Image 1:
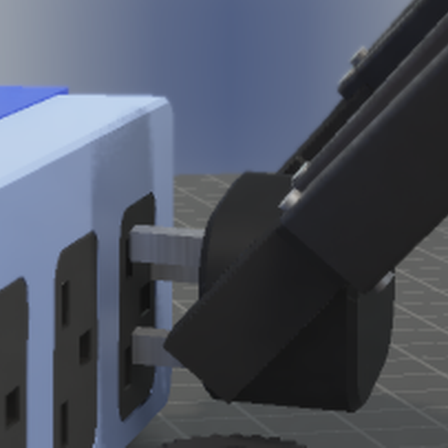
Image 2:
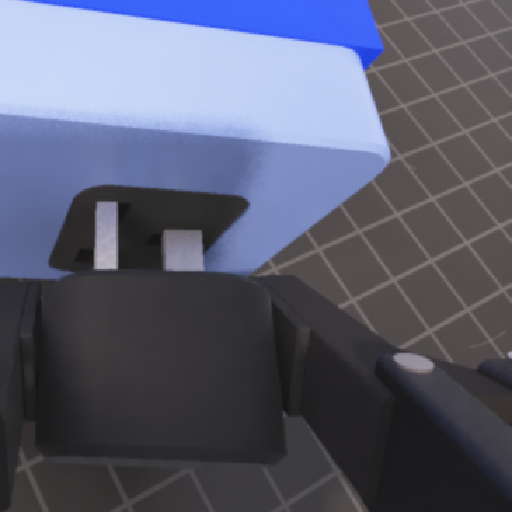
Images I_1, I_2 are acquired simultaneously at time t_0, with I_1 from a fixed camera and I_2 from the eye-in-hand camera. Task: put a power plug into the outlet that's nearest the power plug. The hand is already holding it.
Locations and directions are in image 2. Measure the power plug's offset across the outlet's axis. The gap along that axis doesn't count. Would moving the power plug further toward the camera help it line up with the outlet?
No
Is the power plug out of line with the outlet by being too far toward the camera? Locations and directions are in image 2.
Yes
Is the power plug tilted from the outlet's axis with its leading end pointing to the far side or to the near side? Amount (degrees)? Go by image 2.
1° to the near side
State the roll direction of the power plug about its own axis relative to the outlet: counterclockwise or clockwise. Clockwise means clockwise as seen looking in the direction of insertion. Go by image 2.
counterclockwise
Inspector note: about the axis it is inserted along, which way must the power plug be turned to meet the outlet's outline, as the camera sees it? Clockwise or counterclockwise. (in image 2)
clockwise
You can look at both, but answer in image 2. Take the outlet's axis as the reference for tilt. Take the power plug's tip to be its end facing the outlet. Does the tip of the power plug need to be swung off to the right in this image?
No.
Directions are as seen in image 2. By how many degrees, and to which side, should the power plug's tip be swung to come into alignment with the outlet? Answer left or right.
4 degrees, left
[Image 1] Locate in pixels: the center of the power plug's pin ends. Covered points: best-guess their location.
(144, 276)
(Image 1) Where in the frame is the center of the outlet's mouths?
(138, 305)
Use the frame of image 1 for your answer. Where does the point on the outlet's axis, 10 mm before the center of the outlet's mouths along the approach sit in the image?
(186, 307)
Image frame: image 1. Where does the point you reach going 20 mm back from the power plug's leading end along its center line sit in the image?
(239, 284)
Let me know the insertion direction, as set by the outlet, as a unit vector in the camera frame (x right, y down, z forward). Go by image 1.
[-0.99, -0.01, 0.15]
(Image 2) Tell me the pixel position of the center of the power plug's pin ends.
(147, 232)
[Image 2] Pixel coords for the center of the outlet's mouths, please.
(139, 239)
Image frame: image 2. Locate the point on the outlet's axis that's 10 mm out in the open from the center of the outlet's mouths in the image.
(142, 278)
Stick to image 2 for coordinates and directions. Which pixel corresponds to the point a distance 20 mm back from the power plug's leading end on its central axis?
(149, 318)
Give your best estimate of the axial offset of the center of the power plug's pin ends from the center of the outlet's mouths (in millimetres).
1
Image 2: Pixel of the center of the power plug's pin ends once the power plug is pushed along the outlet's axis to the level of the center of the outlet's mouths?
(146, 227)
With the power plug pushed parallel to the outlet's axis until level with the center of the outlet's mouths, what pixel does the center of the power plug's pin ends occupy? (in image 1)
(138, 276)
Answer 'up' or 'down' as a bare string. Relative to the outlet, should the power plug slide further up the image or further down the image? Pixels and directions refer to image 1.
down
